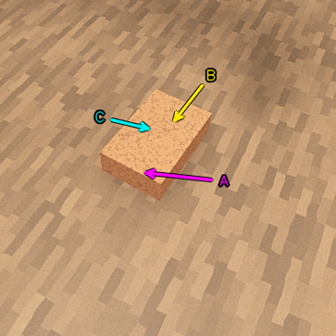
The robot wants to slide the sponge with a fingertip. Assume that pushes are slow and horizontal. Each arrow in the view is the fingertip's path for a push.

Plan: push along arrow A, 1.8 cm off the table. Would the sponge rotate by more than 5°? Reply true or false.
true
